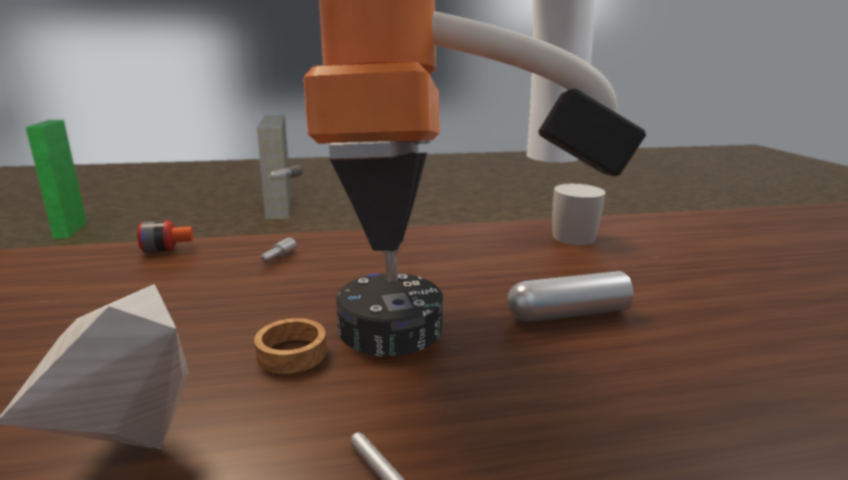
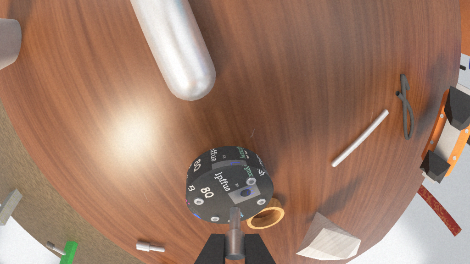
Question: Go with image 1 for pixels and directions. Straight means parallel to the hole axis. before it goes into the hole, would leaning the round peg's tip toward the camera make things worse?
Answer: yes
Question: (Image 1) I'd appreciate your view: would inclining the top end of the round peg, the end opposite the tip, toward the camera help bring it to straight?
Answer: Yes
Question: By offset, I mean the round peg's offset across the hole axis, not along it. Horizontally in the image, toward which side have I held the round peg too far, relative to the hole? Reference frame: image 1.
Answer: The left.
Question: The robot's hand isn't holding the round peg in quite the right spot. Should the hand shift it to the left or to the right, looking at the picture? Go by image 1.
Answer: It should shift it to the right.
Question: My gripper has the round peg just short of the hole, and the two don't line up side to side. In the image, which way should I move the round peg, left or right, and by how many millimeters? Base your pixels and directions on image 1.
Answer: Right, 3.0 mm
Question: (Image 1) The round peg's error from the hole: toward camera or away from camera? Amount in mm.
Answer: Away from camera, 8.0 mm.
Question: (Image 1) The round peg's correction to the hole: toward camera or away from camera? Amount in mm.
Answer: Toward camera, 8.0 mm.
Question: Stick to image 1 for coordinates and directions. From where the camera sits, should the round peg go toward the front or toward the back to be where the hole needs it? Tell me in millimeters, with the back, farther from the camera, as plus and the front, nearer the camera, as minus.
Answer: -8.0 mm
